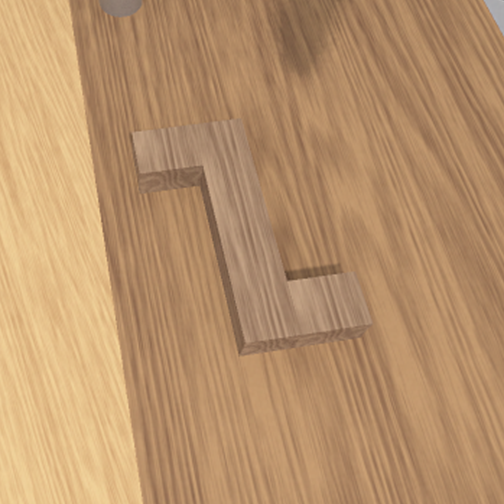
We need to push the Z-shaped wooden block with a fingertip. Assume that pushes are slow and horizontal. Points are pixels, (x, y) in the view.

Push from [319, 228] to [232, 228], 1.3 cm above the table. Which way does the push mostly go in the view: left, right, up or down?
left

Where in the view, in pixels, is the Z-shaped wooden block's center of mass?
[240, 230]

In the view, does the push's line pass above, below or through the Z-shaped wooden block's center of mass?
Through it

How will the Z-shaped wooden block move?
It slides along with almost no turn.
